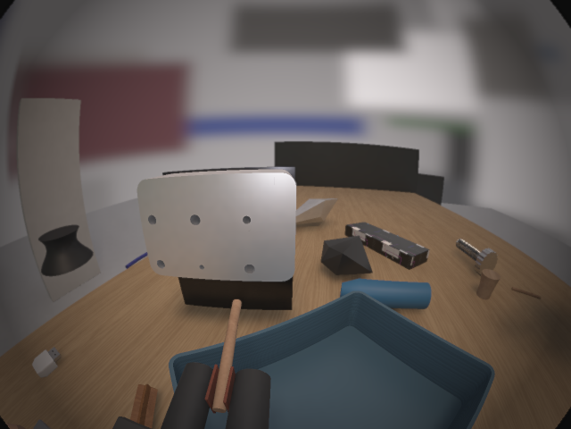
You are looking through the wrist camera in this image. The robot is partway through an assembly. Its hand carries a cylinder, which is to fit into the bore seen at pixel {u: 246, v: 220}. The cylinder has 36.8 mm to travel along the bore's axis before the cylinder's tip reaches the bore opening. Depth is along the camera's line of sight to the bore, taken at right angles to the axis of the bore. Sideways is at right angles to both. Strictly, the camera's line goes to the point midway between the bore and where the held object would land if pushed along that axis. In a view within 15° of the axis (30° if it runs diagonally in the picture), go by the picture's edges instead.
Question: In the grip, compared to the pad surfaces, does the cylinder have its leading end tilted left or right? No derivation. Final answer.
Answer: Left
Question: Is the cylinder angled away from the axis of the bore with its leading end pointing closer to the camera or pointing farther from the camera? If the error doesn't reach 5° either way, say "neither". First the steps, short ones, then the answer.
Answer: If it were straight, the cylinder would be seen about 40° from end-on
It's seen about 42° from end-on
Its back end leans 42 - 40 = 2° farther from the camera, so its leading end points closer to the camera
=> neither
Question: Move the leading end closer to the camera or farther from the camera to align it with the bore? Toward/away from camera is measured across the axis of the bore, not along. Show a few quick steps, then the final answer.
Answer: Leading end at [237, 302], bore at [246, 220]
Gap along the axis ≈ 36.8 mm
Pushed straight in, it lands at [247, 265]
Its miss has a component of 42.2 px farther from the camera
Scale that way ≈ 1.55 px/mm
Offset = 42.2 / 1.55 = 27.2 mm
=> Closer
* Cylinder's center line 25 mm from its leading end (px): [229, 344]
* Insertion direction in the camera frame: [-0.01, -0.27, 0.96]
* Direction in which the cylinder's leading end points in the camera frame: [-0.05, -0.32, 0.95]
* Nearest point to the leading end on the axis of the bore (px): [233, 245]
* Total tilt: 4°
